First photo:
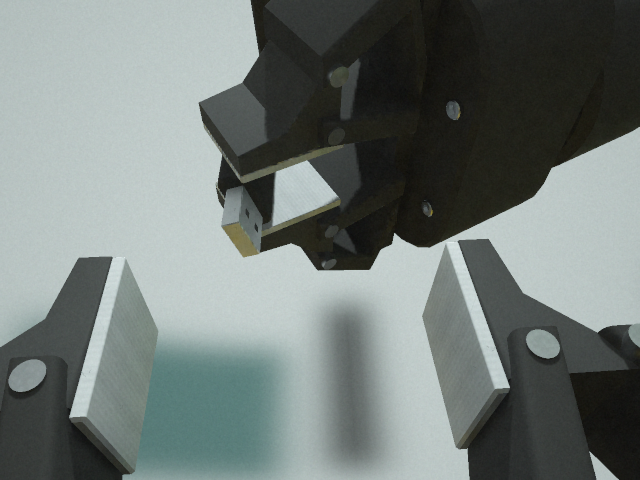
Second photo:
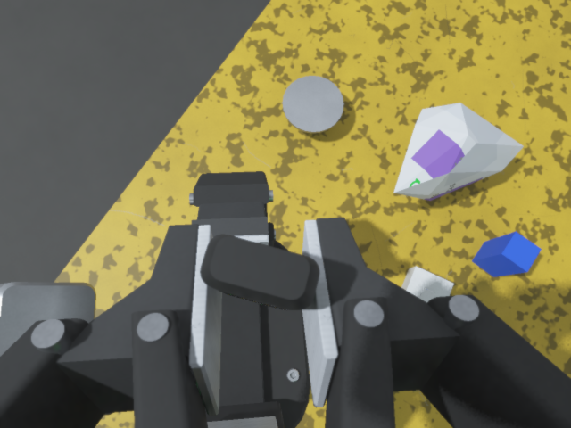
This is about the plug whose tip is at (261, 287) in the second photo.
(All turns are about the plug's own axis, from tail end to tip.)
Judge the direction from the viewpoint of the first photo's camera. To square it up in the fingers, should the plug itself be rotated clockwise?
Yes
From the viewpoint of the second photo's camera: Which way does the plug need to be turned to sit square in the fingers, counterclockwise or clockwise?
Counterclockwise
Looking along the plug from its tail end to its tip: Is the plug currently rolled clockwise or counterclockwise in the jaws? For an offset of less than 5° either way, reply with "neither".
Clockwise
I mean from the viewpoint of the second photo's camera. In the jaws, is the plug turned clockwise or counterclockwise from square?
Clockwise
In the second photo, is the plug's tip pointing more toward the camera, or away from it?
Away
